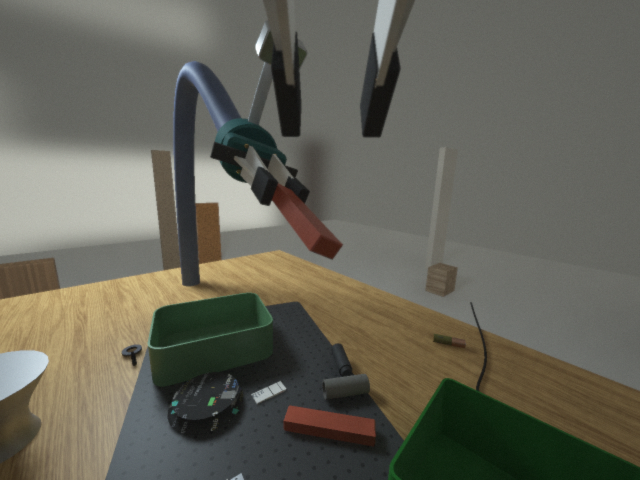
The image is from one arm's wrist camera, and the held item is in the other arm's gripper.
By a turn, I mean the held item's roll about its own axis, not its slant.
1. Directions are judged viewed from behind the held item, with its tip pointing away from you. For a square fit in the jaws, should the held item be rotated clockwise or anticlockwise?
clockwise
